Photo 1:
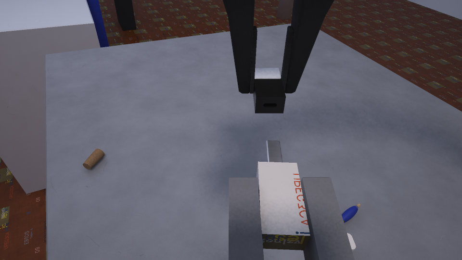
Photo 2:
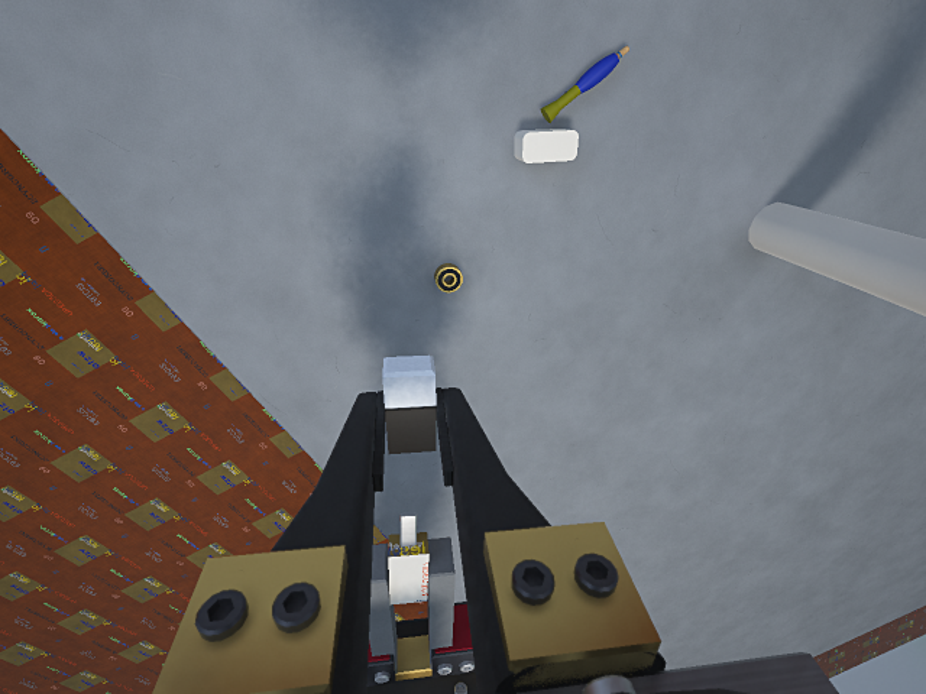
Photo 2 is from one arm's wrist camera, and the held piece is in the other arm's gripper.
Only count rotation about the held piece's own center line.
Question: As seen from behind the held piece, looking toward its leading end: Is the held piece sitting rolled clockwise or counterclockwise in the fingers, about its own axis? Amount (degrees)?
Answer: 0 degrees
